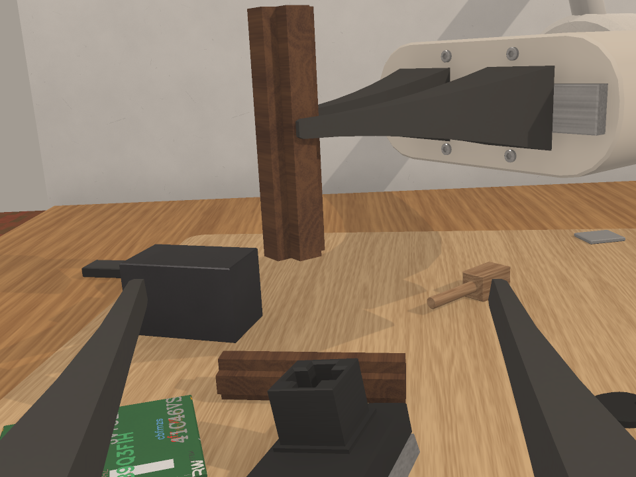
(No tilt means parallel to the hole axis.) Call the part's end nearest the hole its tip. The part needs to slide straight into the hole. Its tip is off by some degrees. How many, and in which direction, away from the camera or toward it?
4 degrees, away from the camera.
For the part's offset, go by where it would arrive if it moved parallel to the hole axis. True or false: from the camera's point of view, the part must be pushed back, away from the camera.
False
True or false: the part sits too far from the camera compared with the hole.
True
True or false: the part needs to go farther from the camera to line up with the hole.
False
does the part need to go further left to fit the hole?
yes
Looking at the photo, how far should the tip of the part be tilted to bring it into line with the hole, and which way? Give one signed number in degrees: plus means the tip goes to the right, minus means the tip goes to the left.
9°
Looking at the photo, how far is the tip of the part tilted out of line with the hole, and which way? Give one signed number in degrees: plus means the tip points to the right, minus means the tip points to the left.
-9°
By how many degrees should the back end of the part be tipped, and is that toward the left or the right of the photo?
9°, toward the left.
